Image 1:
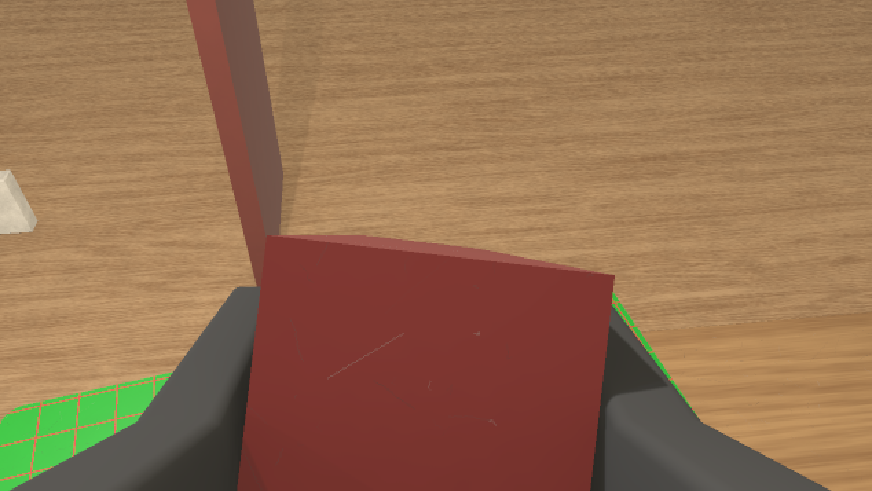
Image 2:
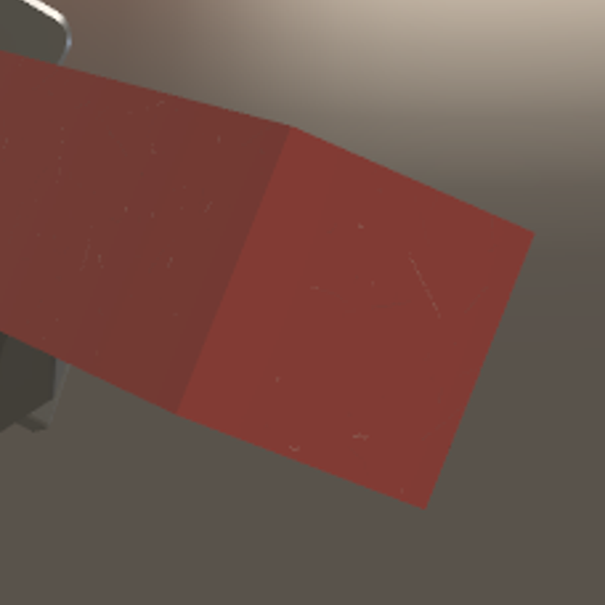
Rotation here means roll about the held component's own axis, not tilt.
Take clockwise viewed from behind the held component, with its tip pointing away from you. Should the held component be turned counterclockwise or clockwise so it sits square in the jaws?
Counterclockwise
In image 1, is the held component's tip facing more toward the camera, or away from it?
Away
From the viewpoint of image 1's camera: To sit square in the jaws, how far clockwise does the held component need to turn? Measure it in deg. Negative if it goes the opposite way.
-7
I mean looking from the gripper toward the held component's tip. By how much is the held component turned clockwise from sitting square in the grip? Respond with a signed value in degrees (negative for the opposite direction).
7
